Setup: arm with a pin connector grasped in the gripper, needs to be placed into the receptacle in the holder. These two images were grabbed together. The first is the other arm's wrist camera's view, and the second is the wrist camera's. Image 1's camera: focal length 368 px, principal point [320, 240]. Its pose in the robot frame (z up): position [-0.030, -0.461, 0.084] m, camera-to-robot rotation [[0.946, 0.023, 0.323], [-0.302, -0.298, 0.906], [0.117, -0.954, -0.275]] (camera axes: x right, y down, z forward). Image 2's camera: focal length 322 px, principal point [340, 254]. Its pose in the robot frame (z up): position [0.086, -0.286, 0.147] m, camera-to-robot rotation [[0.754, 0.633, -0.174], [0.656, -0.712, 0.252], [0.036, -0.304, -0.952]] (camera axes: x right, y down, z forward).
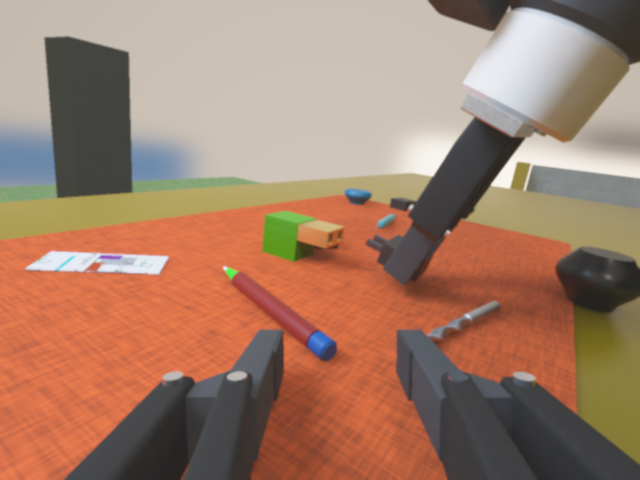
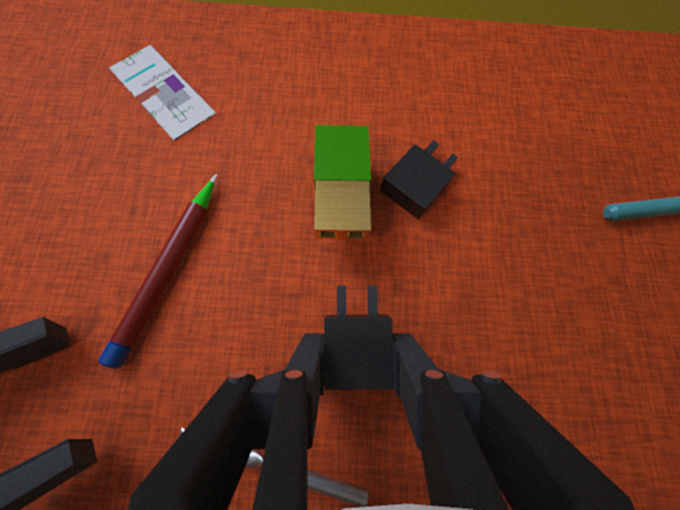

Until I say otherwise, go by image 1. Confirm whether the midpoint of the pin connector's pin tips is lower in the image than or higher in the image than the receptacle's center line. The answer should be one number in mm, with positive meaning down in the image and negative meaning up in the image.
-4

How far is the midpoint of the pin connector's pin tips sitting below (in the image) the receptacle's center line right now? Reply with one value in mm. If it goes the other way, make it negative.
-4

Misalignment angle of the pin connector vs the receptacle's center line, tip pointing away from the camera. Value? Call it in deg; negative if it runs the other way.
-4

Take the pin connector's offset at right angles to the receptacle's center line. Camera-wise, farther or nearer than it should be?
Farther

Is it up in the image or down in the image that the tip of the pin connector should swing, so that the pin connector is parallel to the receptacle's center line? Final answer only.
down
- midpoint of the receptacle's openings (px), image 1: [335, 237]
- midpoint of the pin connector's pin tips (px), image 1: [371, 239]
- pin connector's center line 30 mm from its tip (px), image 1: [414, 260]
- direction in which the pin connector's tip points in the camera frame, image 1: [-0.81, -0.43, 0.39]
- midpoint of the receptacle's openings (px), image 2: [342, 234]
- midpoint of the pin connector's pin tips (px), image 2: [356, 285]
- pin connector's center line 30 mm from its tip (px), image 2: [358, 364]
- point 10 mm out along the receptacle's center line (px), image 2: [342, 257]
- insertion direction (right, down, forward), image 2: [0.00, -0.95, 0.30]
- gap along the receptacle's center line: 22 mm
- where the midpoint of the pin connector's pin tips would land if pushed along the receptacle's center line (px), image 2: [355, 232]
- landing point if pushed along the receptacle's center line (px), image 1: [340, 231]

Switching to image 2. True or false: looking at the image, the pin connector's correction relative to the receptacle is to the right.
False

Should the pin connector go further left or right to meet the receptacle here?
left
